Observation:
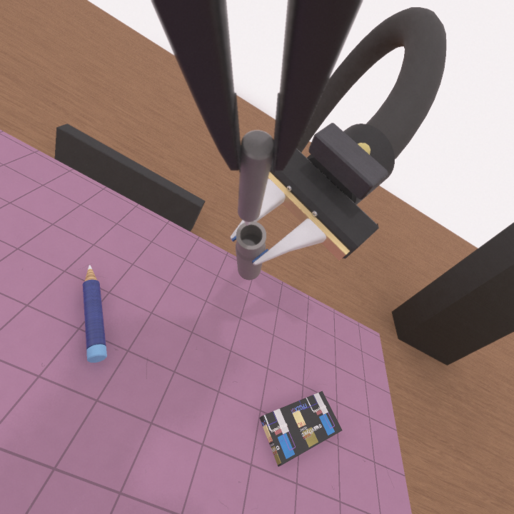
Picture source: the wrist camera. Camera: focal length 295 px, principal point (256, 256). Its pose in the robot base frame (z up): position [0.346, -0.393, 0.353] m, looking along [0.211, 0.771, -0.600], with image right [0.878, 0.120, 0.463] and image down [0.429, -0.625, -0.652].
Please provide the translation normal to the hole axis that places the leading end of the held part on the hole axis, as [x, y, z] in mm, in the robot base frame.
[4.8, -3.4, -0.8]
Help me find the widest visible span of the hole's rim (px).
22 px
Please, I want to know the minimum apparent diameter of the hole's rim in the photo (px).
21 px
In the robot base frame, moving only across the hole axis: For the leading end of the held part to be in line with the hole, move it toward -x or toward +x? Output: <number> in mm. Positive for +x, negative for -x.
+5
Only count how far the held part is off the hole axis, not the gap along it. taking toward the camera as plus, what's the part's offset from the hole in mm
-5 mm
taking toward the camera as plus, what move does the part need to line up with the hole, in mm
+5 mm
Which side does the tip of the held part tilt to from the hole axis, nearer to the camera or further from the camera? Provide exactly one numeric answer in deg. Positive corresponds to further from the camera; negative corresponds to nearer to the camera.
0
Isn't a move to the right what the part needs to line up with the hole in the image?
Yes
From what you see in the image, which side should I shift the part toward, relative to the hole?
The right
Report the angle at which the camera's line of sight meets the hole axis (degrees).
20°
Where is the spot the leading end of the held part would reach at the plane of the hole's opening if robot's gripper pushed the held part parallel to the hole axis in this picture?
(247, 229)
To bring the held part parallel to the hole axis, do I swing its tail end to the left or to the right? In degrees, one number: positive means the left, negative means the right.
+3
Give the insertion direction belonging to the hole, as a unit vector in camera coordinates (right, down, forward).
[-0.04, 0.27, 0.96]
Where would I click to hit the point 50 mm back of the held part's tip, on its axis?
(251, 194)
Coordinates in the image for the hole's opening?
(251, 235)
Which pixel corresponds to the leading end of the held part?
(247, 224)
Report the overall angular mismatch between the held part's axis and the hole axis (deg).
3°
